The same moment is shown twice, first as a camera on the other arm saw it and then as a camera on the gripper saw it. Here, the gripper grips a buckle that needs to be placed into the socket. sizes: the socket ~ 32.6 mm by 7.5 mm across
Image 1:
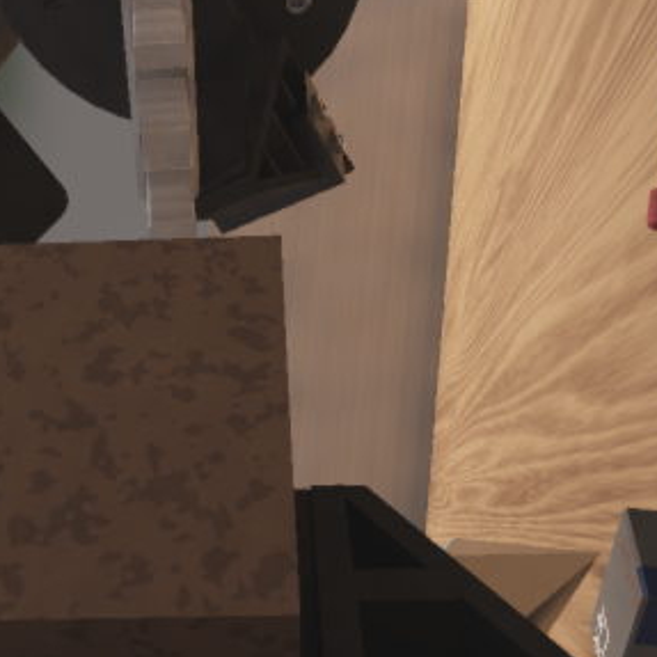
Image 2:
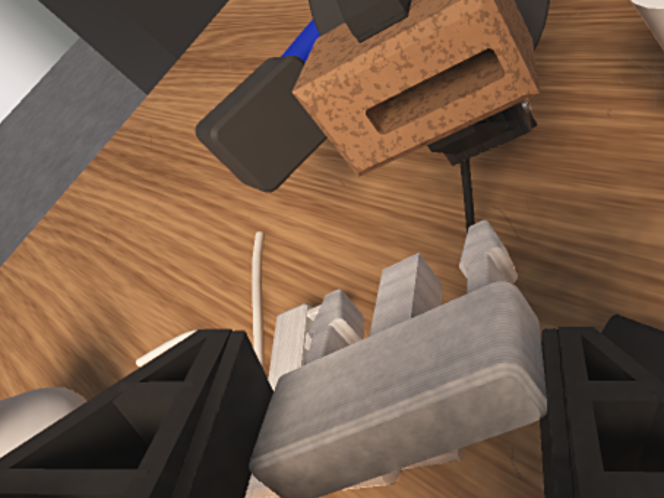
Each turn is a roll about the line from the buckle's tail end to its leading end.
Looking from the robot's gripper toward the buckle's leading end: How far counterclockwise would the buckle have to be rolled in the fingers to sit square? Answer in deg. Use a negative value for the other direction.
-28

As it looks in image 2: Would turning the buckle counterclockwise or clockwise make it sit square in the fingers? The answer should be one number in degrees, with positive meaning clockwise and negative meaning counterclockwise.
+28

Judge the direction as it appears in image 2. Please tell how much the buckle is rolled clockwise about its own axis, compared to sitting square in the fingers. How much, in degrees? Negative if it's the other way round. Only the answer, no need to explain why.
-28

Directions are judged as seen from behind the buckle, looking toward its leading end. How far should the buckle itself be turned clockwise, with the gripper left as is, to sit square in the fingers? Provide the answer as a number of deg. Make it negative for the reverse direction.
+28

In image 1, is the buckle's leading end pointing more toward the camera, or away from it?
toward
